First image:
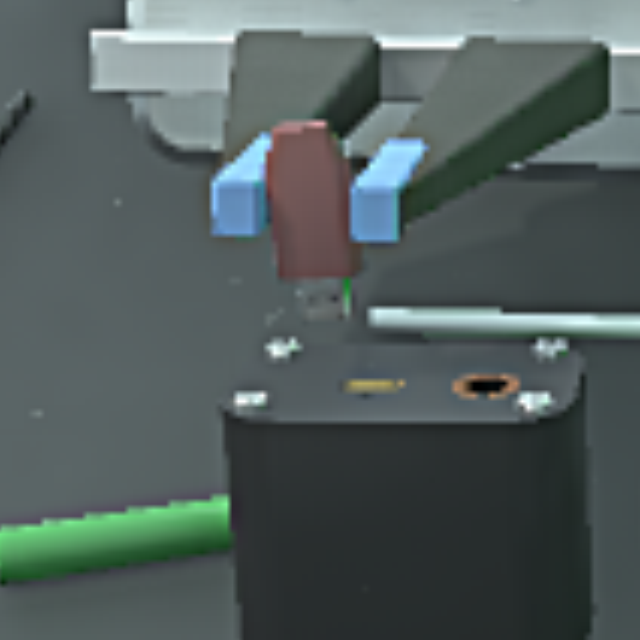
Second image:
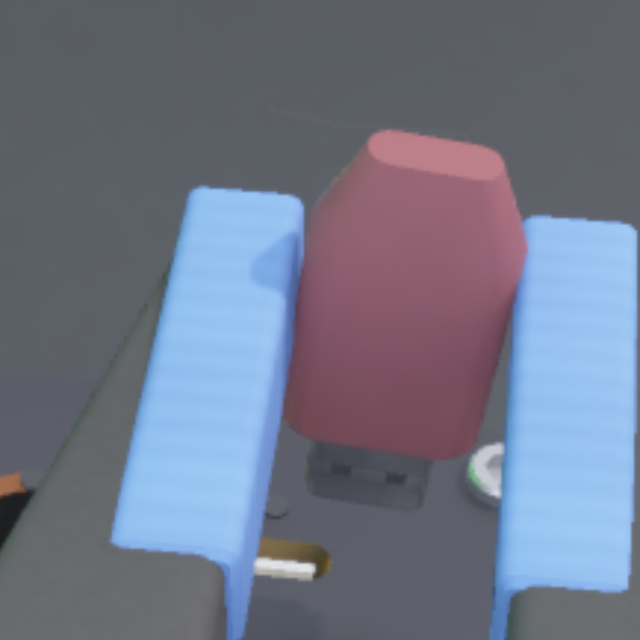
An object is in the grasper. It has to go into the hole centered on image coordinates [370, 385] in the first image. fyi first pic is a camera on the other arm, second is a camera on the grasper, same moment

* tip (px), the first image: (327, 317)
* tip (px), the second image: (363, 492)
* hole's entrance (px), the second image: (267, 556)
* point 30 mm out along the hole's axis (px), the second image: (287, 257)
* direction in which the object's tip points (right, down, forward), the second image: [-0.16, 0.74, 0.65]
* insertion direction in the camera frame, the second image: [-0.09, 0.73, 0.68]
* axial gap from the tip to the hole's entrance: 10.2 mm
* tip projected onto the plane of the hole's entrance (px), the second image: (352, 584)
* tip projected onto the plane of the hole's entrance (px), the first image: (332, 381)
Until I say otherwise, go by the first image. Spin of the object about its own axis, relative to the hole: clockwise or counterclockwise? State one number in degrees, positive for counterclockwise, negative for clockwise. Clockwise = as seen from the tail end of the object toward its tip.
-1
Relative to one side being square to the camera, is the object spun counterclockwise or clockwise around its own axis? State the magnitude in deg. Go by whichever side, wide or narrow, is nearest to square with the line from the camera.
Can't tell exactly from this view: somewhere between 48° clockwise and 4° counterclockwise. A closer look or another angle would help.
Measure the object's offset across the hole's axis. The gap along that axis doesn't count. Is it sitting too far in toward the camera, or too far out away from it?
Too far out away from it
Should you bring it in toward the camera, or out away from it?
In toward the camera
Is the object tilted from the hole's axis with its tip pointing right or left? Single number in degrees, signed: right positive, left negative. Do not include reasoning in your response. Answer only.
4
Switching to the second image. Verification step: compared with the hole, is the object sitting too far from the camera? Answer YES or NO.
NO
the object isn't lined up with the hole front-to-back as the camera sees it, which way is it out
forward, toward the camera
